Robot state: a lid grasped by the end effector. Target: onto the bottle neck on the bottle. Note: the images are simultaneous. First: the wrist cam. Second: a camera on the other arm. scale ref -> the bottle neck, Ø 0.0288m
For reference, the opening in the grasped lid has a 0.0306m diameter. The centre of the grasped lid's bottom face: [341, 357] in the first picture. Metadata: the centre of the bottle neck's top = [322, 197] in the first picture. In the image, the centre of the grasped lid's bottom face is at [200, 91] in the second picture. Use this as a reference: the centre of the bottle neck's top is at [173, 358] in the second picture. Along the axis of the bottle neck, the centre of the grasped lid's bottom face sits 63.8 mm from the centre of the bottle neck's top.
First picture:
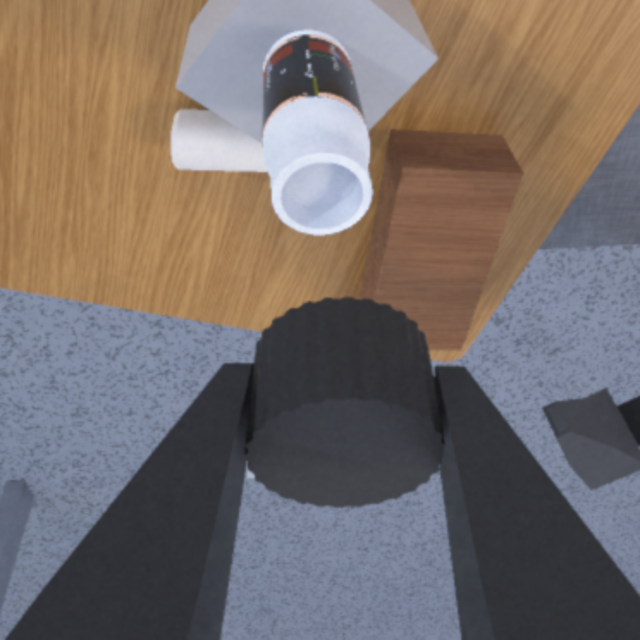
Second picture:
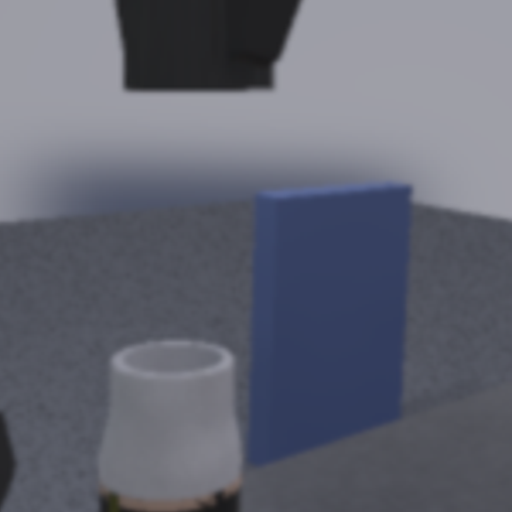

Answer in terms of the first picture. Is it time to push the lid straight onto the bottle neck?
No. Swing the lid's tail end 3.6 degrees right, pivoting on its leading end. Shift the lid 6.7 mm away from the camera. Then slide it straight on.
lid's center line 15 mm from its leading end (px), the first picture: [344, 422]
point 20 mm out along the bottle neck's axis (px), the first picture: [327, 242]
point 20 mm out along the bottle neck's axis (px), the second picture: [174, 276]
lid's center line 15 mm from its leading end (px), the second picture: [198, 26]
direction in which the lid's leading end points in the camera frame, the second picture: [0.00, 0.99, 0.11]
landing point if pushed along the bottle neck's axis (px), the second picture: [195, 352]
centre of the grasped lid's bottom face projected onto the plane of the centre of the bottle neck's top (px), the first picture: [320, 177]
